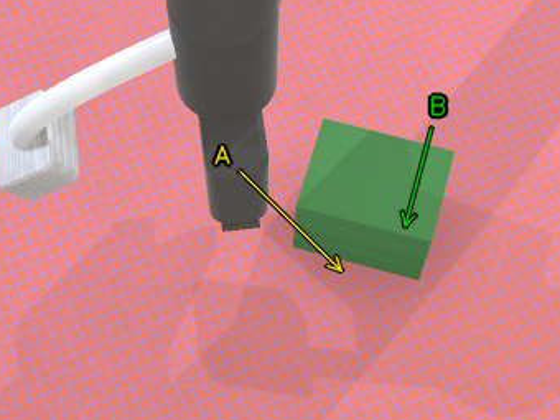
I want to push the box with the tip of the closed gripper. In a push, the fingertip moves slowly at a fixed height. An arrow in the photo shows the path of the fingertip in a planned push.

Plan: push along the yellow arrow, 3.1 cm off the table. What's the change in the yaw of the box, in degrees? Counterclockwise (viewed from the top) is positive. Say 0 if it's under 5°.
46
